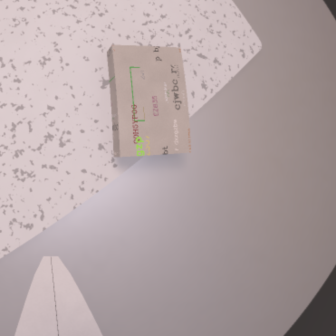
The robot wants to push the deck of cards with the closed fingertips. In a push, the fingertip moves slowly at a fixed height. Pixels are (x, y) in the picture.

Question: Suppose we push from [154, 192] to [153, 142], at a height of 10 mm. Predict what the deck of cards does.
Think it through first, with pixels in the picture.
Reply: In the picture, it goes mostly up.
The center of mass is at [149, 100].
The push's line passes through the center of mass.
Pushing up, through the center of mass, slides it with almost no turn.
Answer: It slides along with almost no turn.
